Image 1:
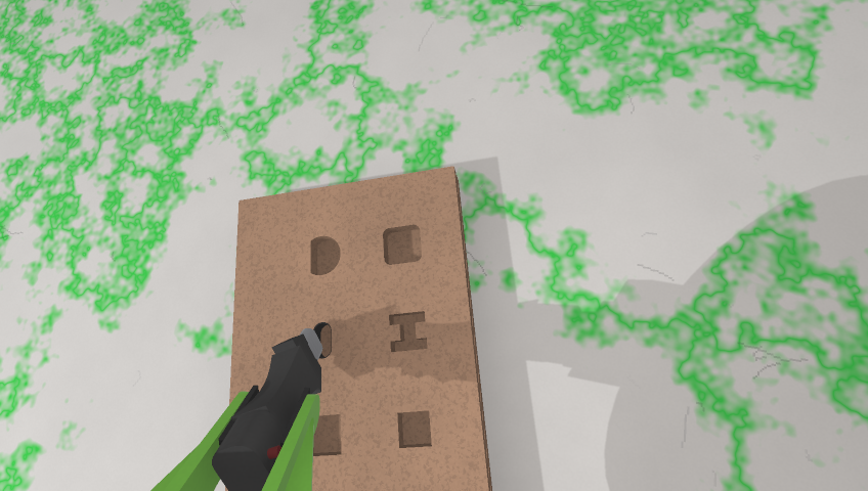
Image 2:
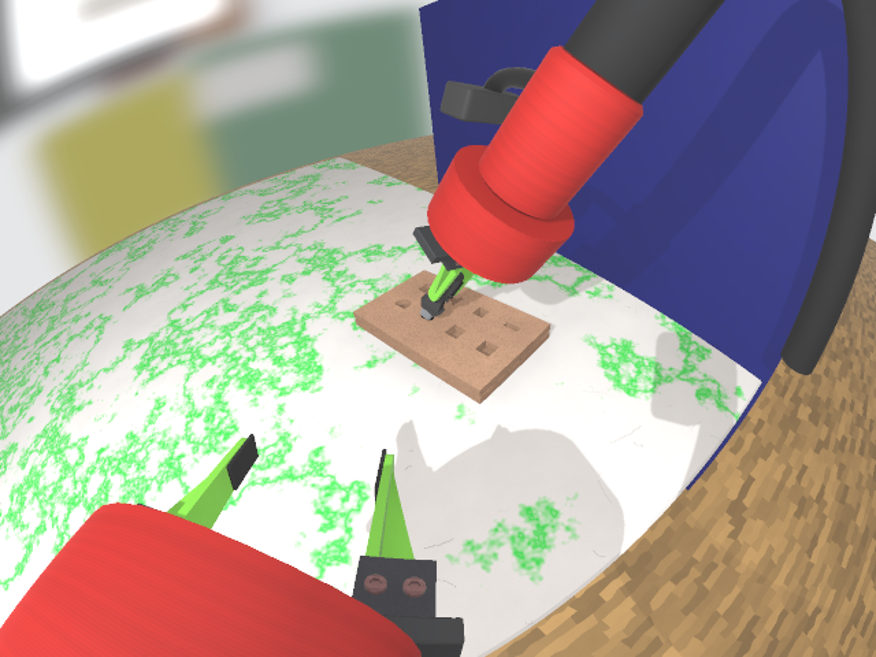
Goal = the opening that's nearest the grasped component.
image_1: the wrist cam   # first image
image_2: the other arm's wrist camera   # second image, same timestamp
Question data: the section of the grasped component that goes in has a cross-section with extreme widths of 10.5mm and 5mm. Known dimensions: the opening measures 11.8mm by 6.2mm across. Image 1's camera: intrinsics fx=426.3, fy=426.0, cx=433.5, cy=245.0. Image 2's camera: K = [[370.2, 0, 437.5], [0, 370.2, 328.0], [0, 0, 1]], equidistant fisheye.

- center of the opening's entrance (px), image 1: [322, 340]
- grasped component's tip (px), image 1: [312, 340]
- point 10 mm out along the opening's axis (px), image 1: [309, 338]
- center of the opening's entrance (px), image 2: [427, 316]
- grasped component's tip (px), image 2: [425, 315]
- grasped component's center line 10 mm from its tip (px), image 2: [429, 308]
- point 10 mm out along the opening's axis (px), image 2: [426, 306]
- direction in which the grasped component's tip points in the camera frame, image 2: [-0.39, 0.49, 0.78]
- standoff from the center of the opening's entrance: 2.9 mm
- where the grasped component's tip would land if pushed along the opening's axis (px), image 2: [425, 318]
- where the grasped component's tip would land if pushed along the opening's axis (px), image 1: [316, 341]
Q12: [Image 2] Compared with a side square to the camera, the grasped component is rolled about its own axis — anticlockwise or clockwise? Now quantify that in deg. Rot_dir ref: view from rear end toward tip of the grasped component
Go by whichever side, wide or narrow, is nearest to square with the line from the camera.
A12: Can't tell exactly from this view: somewhere between 29° clockwise and 12° anticlockwise. A closer look or another angle would help.
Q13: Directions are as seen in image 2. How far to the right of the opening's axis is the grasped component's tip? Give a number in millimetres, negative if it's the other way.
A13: -1.7
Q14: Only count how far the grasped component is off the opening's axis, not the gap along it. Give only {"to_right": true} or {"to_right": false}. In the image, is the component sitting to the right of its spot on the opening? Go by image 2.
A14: {"to_right": false}
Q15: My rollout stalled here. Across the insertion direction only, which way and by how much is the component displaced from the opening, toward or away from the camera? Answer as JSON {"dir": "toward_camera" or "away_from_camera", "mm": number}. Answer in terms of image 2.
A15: {"dir": "toward_camera", "mm": 1.5}
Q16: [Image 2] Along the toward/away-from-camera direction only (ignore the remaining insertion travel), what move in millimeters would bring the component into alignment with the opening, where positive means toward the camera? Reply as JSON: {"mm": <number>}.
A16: {"mm": -1.5}
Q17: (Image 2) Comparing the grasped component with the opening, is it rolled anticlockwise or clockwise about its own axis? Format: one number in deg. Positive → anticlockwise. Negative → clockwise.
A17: 13
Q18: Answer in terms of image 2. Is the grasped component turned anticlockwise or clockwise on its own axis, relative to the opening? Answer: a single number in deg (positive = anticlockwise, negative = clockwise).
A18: 13
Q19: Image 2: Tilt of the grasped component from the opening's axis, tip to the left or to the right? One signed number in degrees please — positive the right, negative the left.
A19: -26
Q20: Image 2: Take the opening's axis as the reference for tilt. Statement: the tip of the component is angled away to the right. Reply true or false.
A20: false
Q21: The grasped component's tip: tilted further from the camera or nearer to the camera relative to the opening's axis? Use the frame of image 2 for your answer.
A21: further
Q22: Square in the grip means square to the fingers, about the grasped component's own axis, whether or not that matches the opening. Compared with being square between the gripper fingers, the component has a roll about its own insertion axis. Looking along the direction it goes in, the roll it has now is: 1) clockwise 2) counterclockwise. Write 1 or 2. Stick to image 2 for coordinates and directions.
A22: 2
